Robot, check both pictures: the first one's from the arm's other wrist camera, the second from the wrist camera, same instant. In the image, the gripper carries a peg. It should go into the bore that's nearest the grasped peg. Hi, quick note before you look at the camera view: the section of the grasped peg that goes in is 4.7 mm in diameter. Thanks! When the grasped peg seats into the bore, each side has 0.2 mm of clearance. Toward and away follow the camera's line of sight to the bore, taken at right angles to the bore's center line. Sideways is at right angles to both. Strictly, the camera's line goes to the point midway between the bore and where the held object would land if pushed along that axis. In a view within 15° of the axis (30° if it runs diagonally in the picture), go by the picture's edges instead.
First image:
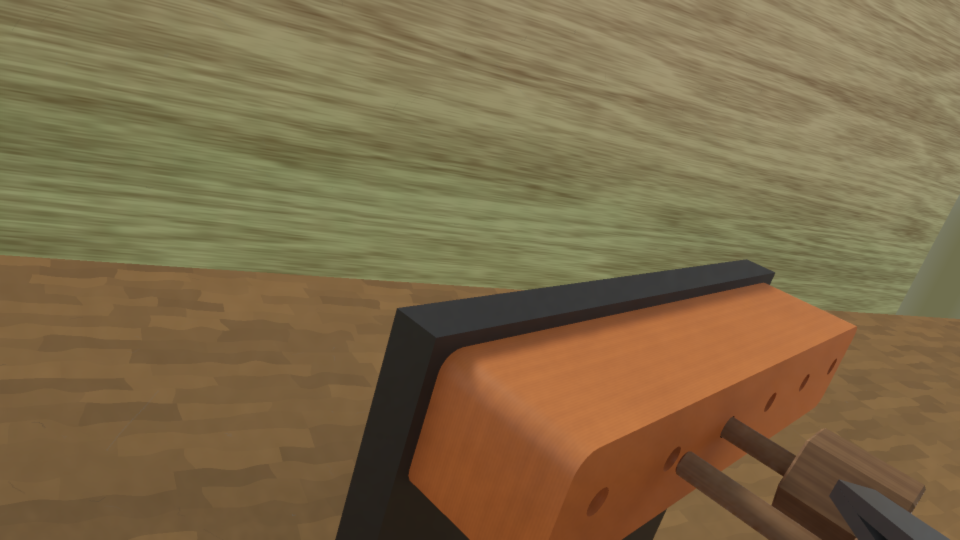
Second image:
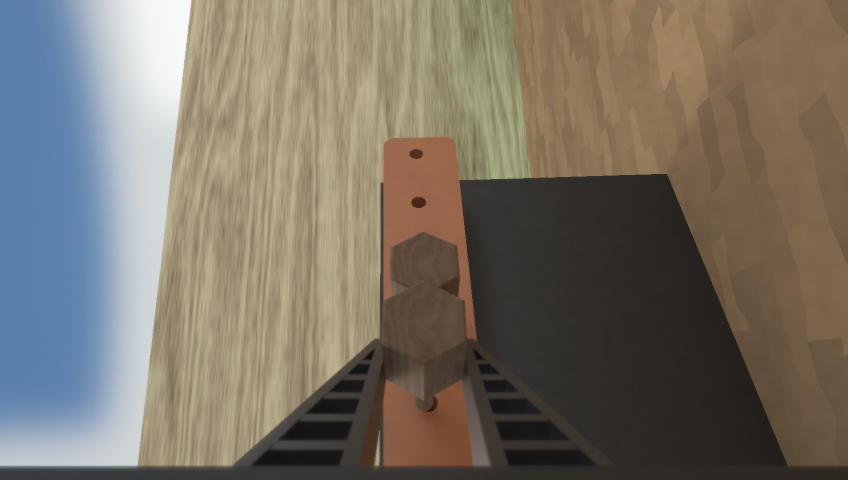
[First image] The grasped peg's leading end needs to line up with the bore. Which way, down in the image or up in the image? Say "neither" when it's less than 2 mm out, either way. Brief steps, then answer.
Tip at (682, 461), bore at (672, 458)
Gap along the axis ≈ 2.0 mm
Pushed straight in, it lands at (672, 454)
Its miss has a component of 3.5 px up in the image
Scale that way ≈ 5.79 px/mm
Offset = 3.5 / 5.79 = 0.6 mm
Answer: neither

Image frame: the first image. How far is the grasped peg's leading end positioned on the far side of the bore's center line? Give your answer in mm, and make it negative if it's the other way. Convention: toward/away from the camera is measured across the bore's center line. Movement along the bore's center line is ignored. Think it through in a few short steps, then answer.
The first image: tip at (682, 461), bore at (672, 458)
The second image: tip at (424, 403), bore at (428, 402)
Let g be the gap along the axis, d the offset away from the first image's camera, and s the offset downward in the first image
s ≈ -0.6 mm
In the first image it looks 1.6 mm out along the axis: 0.97 g + 0.26 d = 1.6
In the second image it looks -0.2 mm out along the axis: 0.35 g + 0.84 d - 0.4 s = -0.2
Solving: g = 2.0 mm, d = -1.4 mm
Answer: -1.4

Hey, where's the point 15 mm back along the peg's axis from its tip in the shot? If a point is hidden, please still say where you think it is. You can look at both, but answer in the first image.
(763, 518)

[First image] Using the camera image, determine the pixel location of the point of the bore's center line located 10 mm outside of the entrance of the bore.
(723, 494)

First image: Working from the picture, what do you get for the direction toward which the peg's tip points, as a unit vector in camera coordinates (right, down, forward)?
[-0.69, -0.42, 0.59]

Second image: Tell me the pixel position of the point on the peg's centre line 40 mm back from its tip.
(423, 332)

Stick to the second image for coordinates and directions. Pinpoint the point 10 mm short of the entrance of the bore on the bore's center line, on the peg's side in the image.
(428, 388)

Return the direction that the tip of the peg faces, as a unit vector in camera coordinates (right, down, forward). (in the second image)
[0.00, 0.60, 0.80]

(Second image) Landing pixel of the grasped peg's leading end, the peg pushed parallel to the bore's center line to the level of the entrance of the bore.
(424, 406)
